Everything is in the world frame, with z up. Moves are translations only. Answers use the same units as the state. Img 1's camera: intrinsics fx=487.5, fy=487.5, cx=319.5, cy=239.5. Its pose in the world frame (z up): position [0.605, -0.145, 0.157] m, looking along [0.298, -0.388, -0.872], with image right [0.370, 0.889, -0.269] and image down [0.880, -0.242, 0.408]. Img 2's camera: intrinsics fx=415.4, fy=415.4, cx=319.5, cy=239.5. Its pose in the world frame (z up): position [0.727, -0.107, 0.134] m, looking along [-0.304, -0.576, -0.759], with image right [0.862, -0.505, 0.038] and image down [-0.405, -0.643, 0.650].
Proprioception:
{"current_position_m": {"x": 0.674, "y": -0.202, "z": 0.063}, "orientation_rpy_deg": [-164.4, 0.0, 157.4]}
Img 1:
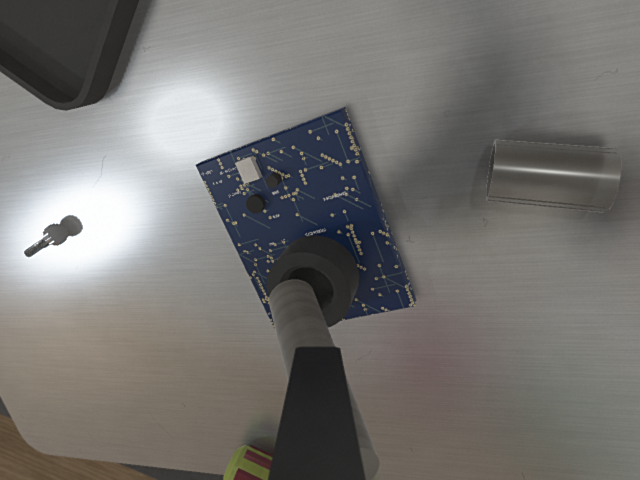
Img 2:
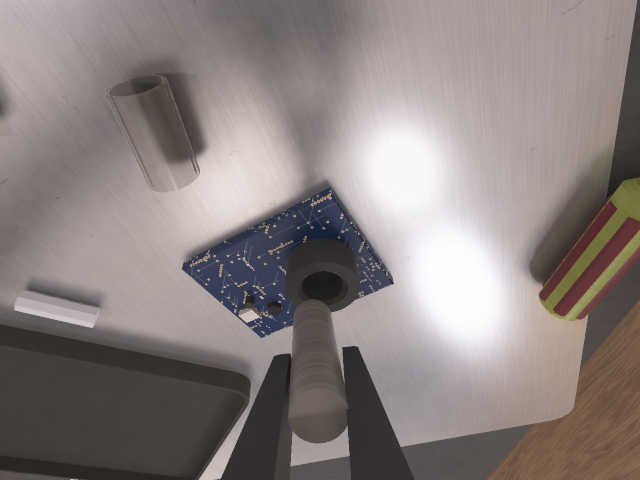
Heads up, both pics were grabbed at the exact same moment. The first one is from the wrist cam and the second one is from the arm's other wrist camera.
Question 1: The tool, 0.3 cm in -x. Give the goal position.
{"x": 0.671, "y": -0.202, "z": 0.063}
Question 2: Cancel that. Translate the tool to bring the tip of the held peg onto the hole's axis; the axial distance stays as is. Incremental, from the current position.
{"x": 0.005, "y": -0.001, "z": 0.000}
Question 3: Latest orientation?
[-164.4, 0.0, 157.4]
